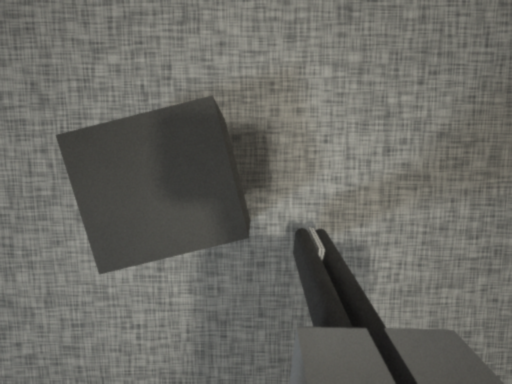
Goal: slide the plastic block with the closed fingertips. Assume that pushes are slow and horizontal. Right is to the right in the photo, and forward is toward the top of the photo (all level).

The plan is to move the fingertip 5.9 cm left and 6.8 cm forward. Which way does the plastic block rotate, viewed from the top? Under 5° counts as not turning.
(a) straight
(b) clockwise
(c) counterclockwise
c

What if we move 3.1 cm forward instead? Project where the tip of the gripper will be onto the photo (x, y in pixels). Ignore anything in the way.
(310, 186)

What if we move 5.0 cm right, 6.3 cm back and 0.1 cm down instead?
(392, 348)

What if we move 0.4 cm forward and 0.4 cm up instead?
(311, 237)
